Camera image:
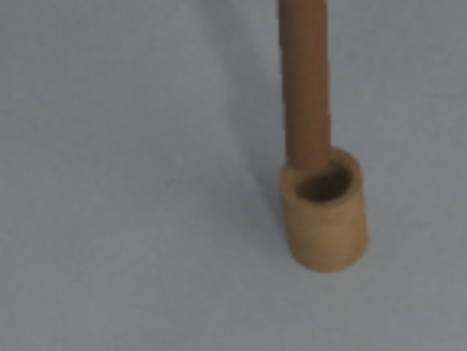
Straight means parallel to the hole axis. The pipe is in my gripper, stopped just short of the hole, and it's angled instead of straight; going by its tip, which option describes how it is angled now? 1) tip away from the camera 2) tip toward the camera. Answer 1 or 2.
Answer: 2
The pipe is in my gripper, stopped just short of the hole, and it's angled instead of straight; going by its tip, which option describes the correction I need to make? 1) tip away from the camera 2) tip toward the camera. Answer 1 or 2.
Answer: 1
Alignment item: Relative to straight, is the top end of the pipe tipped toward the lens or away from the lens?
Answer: The top end is tipped 5° away from the lens.
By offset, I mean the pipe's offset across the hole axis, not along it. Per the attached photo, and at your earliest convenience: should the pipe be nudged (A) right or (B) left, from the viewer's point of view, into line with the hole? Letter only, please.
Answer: A
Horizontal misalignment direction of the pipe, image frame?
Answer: left
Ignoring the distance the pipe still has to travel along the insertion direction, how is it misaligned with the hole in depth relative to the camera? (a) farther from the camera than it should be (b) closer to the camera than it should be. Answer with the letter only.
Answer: a
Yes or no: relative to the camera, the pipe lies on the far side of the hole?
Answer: Yes
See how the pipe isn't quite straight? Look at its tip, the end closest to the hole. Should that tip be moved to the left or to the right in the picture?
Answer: Right
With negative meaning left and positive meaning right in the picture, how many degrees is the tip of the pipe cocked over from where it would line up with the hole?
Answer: -3°
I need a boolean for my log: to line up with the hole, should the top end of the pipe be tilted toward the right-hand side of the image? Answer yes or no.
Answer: no
